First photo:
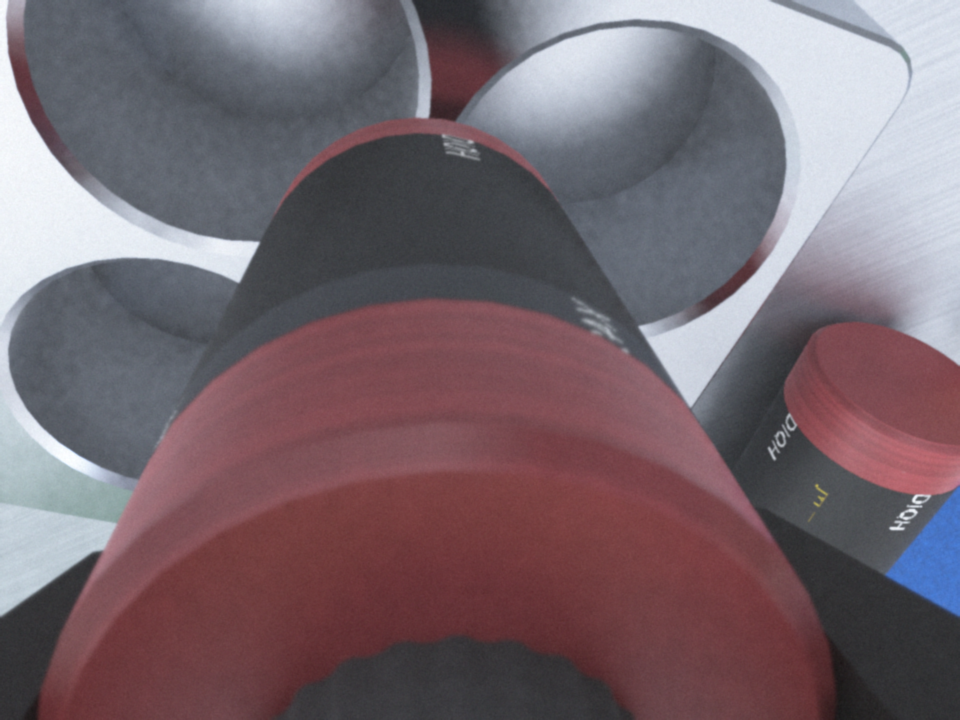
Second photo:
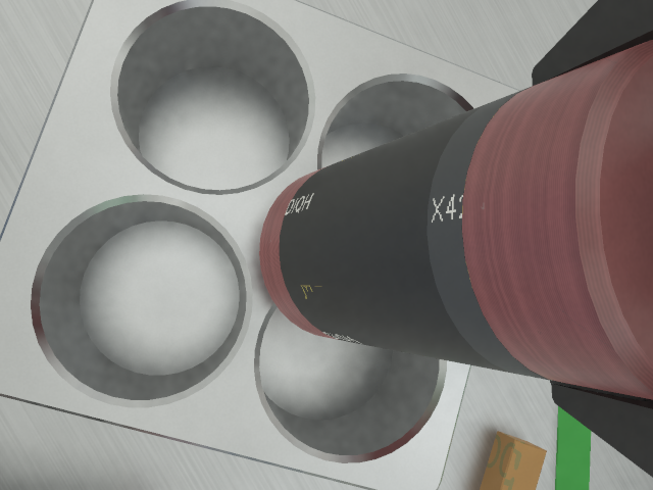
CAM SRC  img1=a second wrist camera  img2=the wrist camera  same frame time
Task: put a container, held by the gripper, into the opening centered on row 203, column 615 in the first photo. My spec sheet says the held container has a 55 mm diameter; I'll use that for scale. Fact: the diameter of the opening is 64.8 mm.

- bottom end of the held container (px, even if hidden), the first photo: (421,269)
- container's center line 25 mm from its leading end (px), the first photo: (423,318)
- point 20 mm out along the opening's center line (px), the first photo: (634,263)
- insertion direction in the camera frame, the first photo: [-0.05, -0.64, 0.76]
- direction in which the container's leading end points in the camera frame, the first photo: [-0.07, -0.40, 0.91]
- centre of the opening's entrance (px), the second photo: (353,360)
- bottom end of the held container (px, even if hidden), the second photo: (335,253)
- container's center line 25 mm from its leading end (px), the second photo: (376,249)
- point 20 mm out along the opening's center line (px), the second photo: (369,368)
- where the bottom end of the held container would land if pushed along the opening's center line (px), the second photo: (329,255)
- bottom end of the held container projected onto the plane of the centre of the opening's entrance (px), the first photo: (420,239)

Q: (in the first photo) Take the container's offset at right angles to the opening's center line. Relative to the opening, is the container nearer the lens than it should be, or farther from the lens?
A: Farther

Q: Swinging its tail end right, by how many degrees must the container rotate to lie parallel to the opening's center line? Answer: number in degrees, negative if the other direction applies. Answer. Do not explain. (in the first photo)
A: -4

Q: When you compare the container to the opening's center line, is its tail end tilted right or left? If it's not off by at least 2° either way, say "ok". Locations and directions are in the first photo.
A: right

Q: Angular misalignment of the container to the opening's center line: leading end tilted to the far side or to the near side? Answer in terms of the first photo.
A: far side

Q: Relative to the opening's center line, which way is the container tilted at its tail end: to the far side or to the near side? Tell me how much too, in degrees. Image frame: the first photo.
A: 16° to the near side

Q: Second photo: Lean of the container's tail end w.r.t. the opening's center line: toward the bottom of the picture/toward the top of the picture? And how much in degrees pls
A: 1° down

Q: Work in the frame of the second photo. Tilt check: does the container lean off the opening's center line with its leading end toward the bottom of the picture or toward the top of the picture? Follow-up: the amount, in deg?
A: 1° up
